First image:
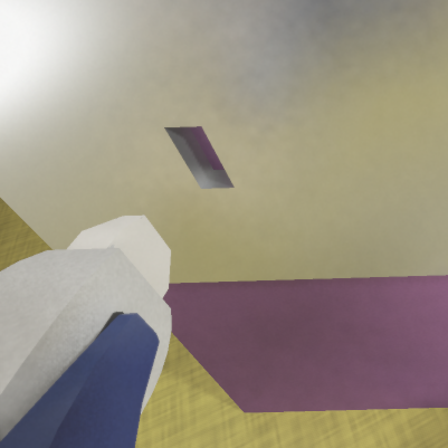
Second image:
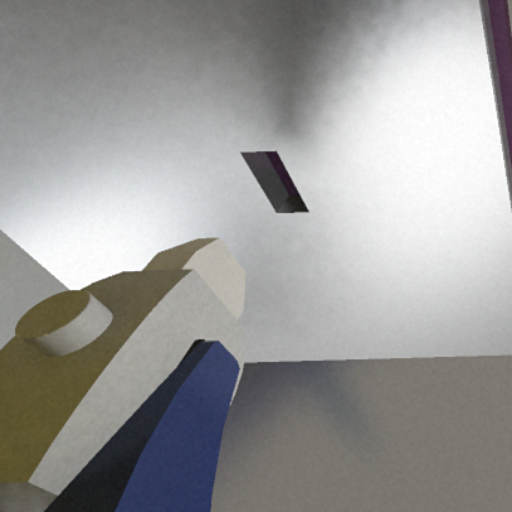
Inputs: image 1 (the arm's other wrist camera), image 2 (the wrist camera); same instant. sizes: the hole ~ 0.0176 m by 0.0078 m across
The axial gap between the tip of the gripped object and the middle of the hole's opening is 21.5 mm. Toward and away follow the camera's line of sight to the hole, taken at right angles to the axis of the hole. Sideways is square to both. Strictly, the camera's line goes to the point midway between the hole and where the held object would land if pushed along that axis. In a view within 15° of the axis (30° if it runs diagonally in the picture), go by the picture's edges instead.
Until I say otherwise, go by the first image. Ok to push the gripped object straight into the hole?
Yes. It's lined up and straight, so push it straight in.
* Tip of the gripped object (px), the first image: (147, 233)
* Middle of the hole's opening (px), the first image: (201, 159)
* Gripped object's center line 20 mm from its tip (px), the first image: (76, 332)
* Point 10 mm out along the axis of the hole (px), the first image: (178, 190)
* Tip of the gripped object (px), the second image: (223, 256)
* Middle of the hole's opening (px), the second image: (276, 183)
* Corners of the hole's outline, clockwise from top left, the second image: (239, 152), (276, 150), (309, 212), (276, 213)
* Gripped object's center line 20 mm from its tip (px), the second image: (151, 352)
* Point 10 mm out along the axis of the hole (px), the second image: (254, 214)
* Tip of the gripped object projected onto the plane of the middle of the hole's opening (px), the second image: (276, 183)
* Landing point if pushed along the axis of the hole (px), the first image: (201, 159)
